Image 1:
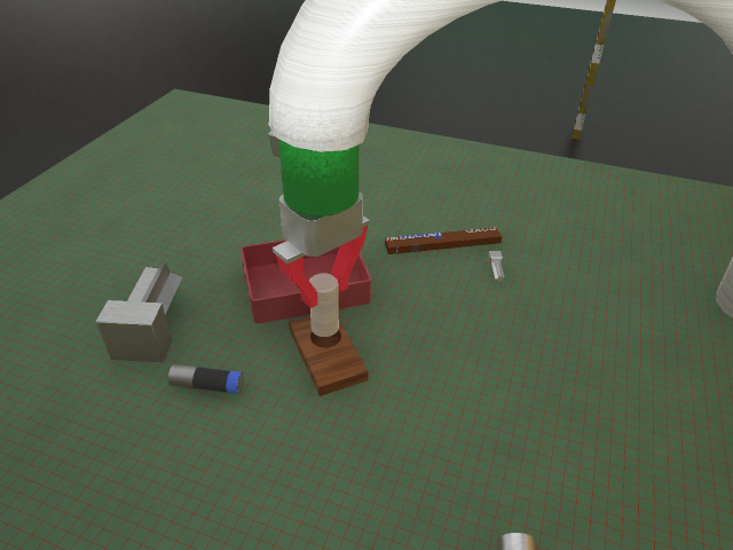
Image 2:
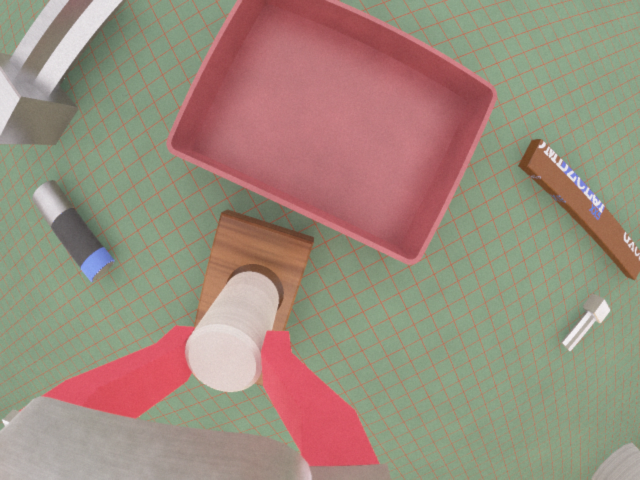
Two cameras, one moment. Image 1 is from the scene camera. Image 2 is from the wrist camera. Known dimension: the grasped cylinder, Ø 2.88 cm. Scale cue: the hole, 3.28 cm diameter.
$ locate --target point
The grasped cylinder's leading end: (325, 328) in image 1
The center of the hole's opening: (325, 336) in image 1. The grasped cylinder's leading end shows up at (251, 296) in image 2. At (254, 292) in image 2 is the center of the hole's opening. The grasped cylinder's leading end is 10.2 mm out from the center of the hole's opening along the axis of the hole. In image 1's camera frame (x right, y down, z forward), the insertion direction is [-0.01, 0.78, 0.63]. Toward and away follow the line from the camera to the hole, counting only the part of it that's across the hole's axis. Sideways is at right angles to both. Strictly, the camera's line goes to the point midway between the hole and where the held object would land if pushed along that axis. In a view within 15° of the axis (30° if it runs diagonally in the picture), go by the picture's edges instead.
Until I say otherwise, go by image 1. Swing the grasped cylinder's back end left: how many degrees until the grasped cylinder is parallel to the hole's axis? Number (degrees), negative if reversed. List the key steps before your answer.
Tip at (325, 328)
50 mm back along its center line: (323, 292)
If it were straight, that would be at (323, 292)
The difference has a component of 0.1 px right
At about 1.01 px/mm, that's 0.1 / 1.01 = 0.1 mm
Its back end leans asin(0.1 / 50) = 0° that way
So: 0
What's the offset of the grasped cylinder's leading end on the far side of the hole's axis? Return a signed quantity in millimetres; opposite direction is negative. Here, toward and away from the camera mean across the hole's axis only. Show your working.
Image 1: tip at (325, 328), hole at (325, 336)
Image 2: tip at (251, 296), hole at (254, 292)
Let g be the gap along the axis, d the offset away from image 1's camera, and s the offset to the right in image 1
s ≈ -0.5 mm
In image 1 it looks 8.2 mm out along the axis: 0.7 g + 0.72 d = 8.2
In image 2 it looks 2.5 mm out along the axis: 0.39 g - 0.91 d + 0.17 s = 2.5
Solving: g = 10.2 mm, d = 1.5 mm
So: 1.5
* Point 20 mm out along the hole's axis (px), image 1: (325, 322)
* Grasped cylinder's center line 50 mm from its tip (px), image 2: (230, 342)
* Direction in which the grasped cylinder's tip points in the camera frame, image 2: [-0.02, -0.21, 0.98]
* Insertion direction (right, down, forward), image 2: [-0.02, -0.21, 0.98]
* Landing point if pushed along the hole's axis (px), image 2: (254, 290)
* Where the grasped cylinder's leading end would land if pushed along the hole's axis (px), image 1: (325, 335)
